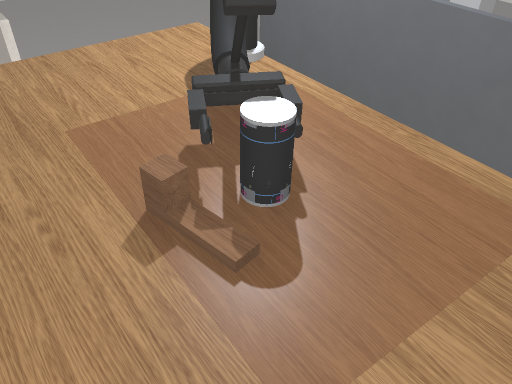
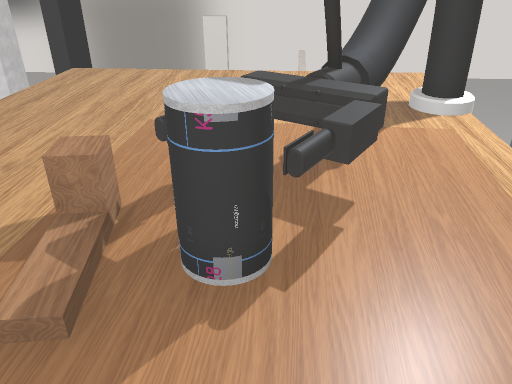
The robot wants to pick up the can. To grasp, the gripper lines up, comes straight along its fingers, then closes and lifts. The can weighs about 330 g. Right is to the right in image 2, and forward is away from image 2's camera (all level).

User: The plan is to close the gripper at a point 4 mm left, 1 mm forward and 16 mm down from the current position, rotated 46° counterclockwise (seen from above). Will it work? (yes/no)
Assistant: no

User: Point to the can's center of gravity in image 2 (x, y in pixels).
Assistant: [223, 181]
